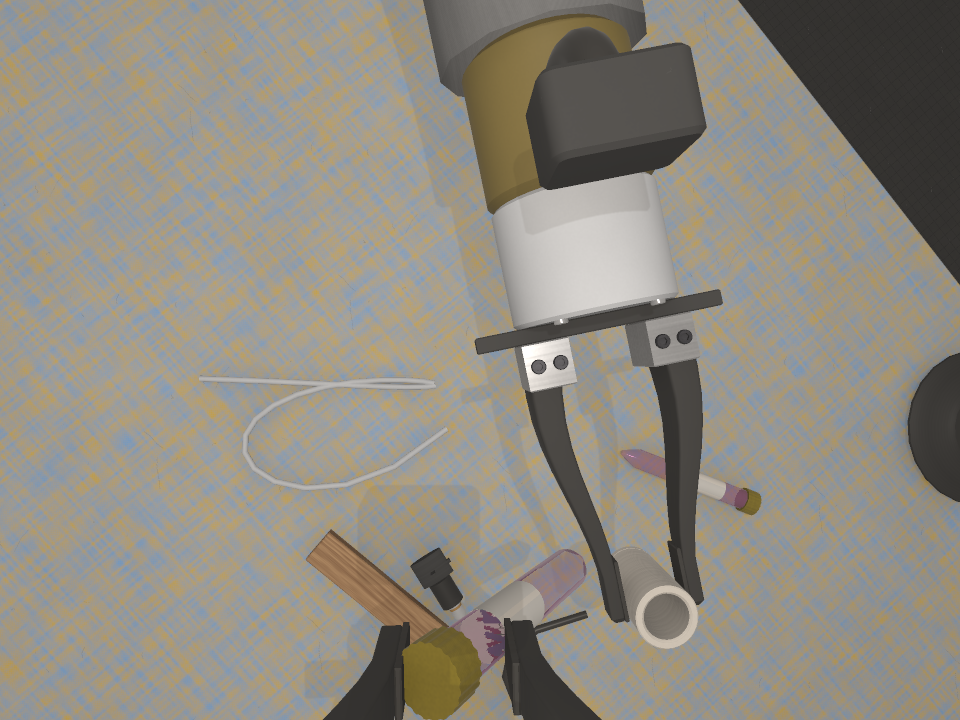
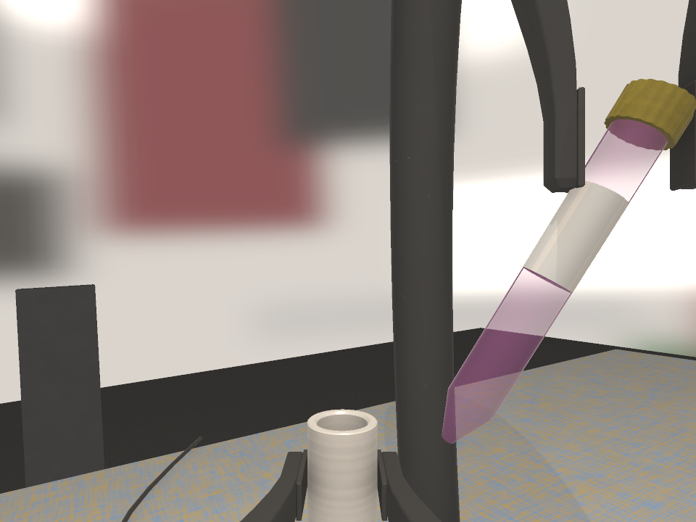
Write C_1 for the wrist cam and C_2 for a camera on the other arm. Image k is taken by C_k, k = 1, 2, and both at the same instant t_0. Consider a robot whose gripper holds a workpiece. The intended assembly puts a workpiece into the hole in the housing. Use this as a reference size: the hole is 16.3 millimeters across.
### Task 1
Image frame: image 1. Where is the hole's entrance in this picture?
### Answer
(667, 617)
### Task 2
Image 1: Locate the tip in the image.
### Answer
(579, 559)
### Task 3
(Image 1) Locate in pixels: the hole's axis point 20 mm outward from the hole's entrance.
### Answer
(688, 643)
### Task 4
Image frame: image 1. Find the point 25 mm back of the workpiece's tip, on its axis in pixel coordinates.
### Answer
(552, 580)
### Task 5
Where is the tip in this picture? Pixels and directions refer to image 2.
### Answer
(447, 439)
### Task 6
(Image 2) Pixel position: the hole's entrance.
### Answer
(342, 420)
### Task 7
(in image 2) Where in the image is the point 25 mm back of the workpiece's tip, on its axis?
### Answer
(498, 357)
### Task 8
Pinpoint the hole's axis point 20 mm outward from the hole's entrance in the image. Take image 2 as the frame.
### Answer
(342, 357)
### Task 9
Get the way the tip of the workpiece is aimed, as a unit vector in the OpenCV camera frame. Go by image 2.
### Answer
[-0.48, 0.87, 0.12]
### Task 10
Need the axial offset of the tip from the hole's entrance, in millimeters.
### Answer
5.1
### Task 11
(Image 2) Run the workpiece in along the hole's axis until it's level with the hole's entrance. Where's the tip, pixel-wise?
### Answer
(447, 459)
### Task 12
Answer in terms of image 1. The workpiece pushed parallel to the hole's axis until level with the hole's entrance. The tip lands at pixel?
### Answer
(576, 554)
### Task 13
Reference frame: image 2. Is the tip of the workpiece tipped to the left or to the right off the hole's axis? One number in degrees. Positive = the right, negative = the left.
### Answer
-29.6
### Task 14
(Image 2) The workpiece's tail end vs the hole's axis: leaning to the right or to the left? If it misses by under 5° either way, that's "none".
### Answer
right
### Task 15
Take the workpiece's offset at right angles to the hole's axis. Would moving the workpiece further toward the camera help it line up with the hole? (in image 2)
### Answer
No
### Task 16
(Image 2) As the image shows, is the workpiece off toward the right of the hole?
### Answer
Yes
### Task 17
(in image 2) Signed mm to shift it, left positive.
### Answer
29.7 mm
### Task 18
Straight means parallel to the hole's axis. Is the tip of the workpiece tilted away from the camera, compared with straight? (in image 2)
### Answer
Yes
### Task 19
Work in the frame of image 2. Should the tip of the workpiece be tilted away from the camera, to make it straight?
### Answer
No
